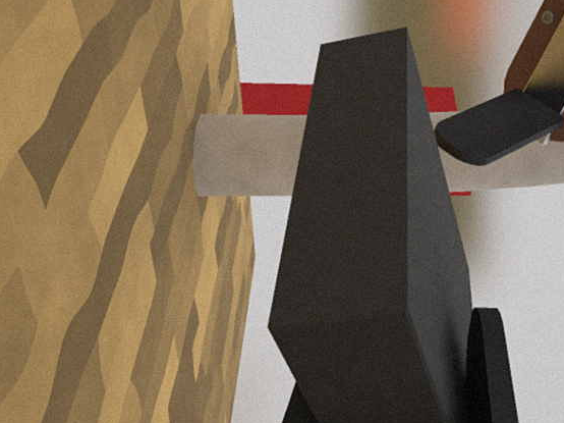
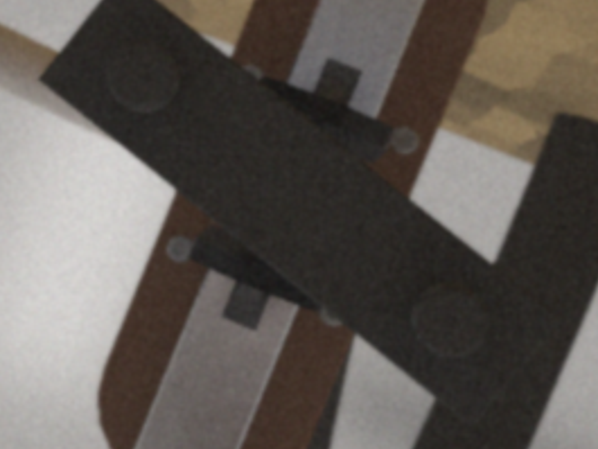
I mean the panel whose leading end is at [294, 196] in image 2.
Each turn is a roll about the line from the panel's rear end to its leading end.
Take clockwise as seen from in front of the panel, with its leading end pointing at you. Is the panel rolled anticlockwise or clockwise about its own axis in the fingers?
Clockwise

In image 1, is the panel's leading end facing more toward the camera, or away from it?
Away

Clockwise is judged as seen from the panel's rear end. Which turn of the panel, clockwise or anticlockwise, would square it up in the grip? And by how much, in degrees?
16° clockwise

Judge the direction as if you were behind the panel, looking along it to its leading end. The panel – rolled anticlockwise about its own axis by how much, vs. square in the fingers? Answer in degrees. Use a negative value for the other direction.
16
